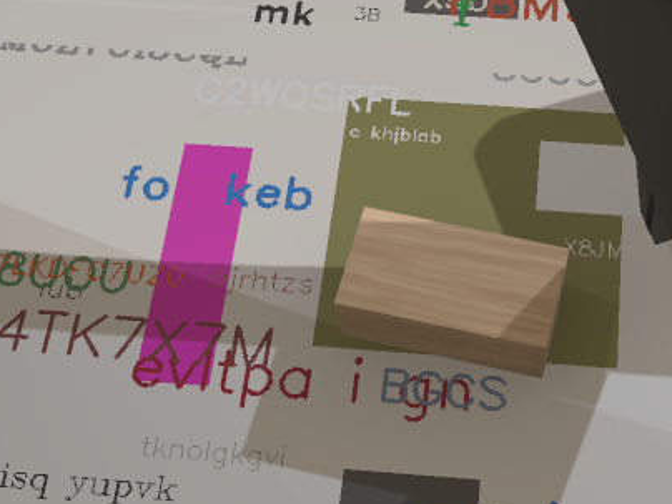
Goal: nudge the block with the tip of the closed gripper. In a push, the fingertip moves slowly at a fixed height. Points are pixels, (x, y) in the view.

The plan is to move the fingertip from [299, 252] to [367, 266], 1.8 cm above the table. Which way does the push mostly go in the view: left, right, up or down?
right

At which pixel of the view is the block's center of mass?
[453, 292]

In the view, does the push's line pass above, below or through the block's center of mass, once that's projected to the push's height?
Through it

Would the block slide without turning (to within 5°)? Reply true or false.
true
